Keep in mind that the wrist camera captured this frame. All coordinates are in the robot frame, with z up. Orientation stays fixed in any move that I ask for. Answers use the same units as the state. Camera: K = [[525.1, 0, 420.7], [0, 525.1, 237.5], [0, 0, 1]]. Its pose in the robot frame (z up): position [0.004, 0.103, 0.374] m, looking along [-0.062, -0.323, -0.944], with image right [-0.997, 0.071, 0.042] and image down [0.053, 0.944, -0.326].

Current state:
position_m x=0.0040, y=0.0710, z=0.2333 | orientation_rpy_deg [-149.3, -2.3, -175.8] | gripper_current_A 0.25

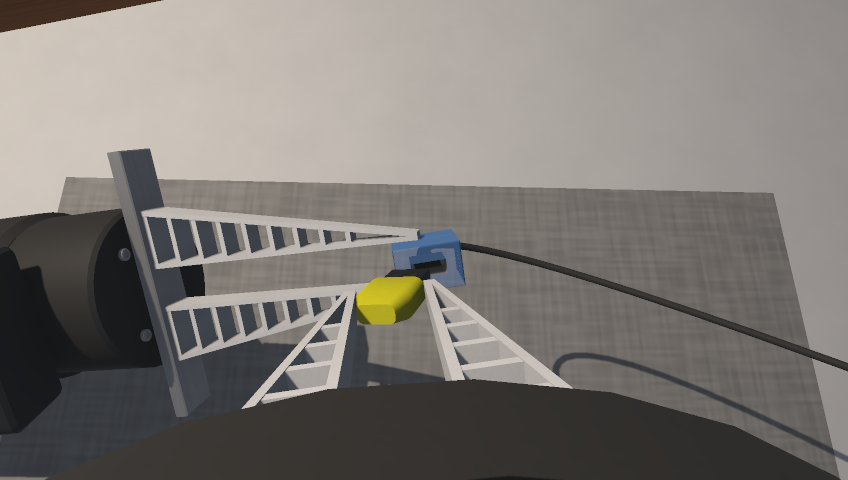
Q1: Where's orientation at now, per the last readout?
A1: [-149.3, -2.3, -175.8]
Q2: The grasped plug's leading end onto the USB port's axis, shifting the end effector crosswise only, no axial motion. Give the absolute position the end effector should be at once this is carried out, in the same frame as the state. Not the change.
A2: x=-0.0035, y=0.0751, z=0.2309
